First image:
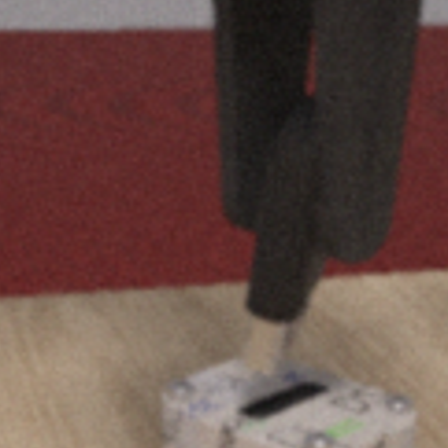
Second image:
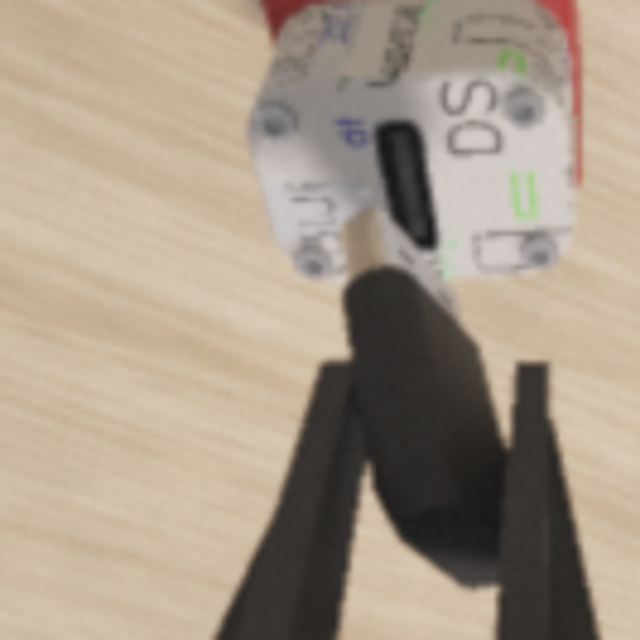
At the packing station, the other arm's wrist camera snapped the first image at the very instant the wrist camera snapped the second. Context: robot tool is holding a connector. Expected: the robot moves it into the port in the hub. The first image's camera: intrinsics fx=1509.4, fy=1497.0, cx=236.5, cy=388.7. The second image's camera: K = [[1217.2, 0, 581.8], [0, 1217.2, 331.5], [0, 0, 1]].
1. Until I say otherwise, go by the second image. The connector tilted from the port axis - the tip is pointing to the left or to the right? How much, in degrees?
15° left
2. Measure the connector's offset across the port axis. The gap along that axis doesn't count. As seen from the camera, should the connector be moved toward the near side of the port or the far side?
near
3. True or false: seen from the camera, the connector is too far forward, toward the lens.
False
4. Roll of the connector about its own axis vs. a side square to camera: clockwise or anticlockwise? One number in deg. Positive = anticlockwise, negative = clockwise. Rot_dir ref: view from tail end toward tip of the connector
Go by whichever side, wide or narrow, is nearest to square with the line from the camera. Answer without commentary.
+24
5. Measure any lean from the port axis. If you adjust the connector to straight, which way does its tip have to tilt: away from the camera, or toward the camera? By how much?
Away from the camera, 2 degrees
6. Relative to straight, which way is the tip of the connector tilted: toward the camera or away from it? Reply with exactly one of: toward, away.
toward
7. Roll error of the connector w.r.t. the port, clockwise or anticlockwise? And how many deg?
23° anticlockwise
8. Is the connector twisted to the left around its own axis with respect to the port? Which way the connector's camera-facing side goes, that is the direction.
Yes
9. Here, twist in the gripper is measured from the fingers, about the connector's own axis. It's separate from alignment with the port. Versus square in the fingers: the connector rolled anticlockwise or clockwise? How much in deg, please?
26° anticlockwise
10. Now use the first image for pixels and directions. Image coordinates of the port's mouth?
[283, 400]
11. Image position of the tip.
[275, 341]
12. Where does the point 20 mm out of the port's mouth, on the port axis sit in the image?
[288, 304]
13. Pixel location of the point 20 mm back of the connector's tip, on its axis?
[291, 253]
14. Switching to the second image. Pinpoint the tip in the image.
[399, 262]
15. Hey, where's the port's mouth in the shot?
[408, 189]
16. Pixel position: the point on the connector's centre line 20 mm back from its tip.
[422, 368]
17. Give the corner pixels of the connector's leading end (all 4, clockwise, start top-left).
[331, 225], [374, 201], [461, 296], [422, 318]
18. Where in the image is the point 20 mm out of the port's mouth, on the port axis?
[391, 275]
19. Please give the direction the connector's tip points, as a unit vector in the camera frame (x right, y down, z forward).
[-0.24, -0.71, 0.66]
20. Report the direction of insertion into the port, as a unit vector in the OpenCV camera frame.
[0.00, -0.66, 0.75]
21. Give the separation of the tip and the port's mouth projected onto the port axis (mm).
13.2
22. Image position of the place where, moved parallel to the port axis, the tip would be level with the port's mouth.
[409, 207]
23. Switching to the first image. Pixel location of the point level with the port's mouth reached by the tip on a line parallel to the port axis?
[272, 404]
